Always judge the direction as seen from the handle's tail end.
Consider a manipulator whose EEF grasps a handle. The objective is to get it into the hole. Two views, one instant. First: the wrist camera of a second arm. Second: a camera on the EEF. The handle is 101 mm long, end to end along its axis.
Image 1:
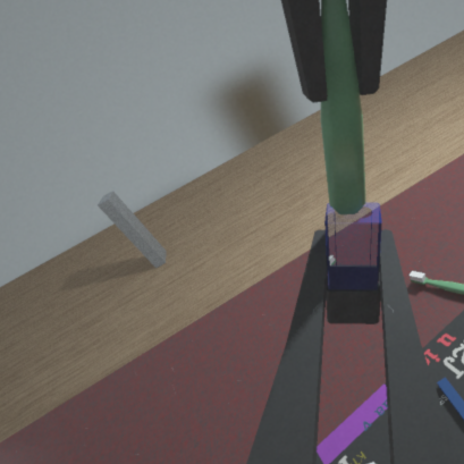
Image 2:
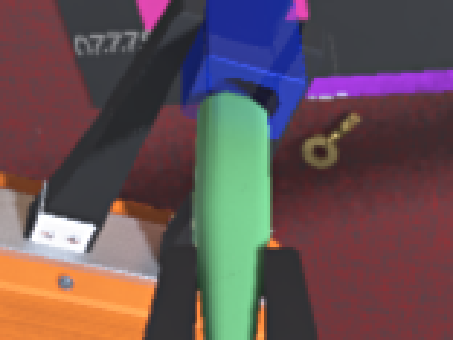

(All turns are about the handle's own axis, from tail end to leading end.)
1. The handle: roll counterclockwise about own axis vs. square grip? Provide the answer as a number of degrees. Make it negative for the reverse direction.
-18.0
